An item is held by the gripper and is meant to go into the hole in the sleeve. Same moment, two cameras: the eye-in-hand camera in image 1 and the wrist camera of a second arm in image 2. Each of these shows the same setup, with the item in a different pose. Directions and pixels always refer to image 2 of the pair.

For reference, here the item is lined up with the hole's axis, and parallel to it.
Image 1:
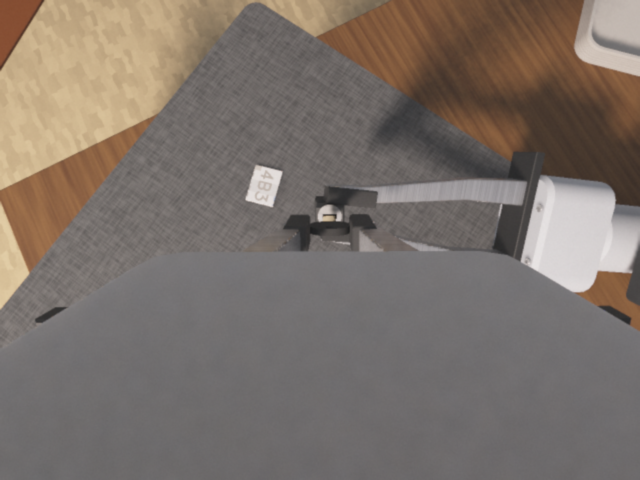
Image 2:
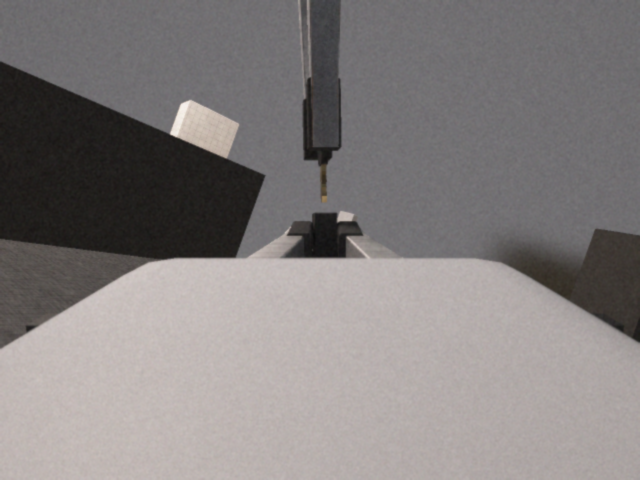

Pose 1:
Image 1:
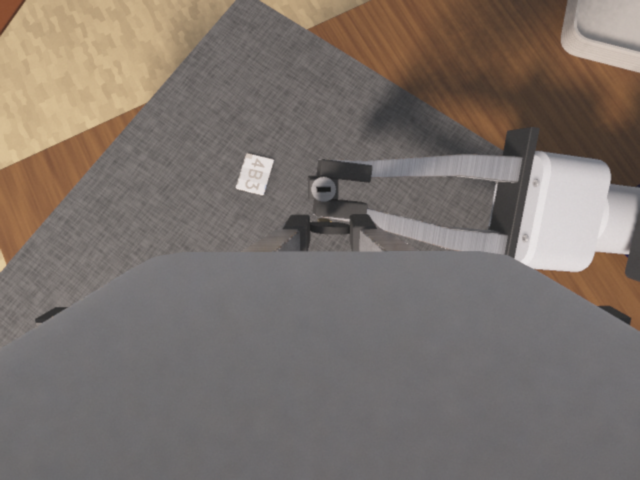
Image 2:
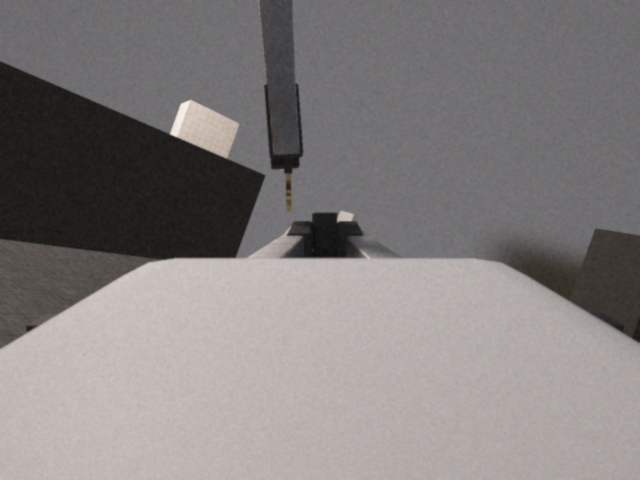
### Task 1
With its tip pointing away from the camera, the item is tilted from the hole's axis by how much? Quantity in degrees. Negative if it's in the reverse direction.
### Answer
6

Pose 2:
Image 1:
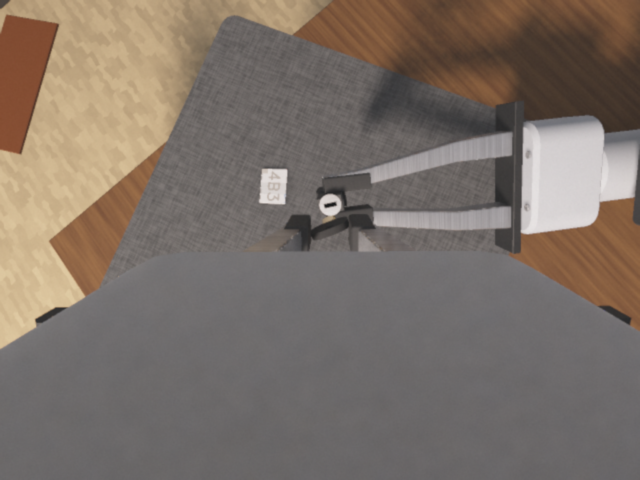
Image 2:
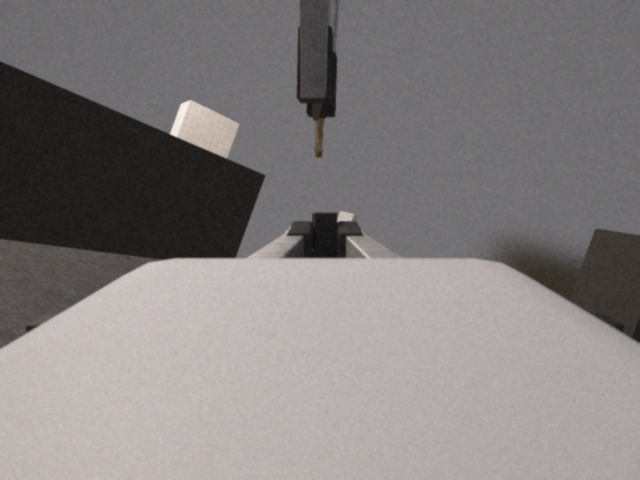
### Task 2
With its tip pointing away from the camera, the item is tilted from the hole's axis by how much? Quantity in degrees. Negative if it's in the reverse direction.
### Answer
2
